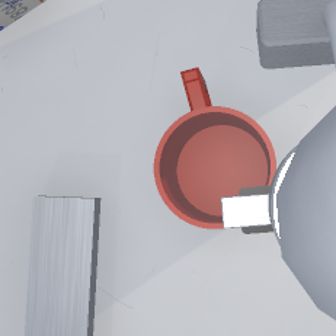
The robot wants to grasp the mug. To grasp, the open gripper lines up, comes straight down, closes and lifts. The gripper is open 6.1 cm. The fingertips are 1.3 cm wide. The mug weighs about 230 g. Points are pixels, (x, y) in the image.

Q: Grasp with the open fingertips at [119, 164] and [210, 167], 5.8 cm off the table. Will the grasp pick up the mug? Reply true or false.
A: true
